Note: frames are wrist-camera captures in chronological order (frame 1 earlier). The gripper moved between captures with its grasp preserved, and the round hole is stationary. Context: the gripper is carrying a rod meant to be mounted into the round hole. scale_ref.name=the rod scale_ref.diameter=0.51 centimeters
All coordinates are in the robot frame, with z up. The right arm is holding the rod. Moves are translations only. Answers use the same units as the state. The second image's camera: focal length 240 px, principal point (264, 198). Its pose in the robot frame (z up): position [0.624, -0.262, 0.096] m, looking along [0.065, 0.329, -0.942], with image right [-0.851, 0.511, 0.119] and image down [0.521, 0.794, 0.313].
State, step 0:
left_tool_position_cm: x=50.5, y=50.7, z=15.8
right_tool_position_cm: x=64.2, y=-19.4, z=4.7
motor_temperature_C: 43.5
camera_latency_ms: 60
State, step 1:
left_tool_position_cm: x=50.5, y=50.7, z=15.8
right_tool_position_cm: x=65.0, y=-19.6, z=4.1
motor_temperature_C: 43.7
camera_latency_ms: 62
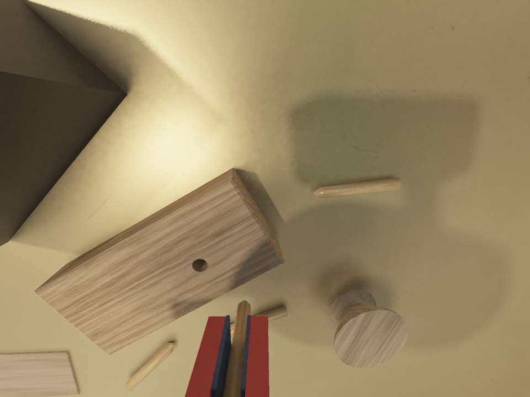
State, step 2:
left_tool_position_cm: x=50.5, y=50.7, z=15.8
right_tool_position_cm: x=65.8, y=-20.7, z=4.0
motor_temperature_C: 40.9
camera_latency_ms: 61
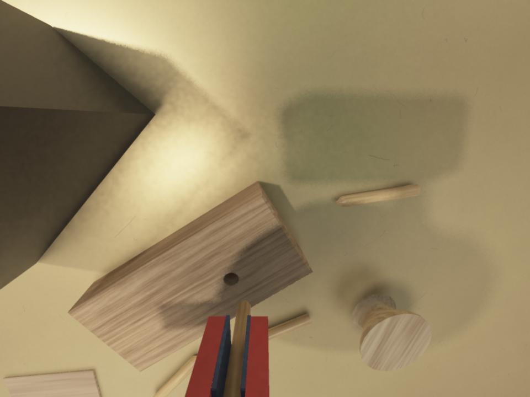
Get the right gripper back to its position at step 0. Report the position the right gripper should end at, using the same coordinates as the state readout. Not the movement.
x=64.2, y=-19.4, z=4.7

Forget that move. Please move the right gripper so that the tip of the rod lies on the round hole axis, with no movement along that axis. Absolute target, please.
x=65.8, y=-21.7, z=4.0
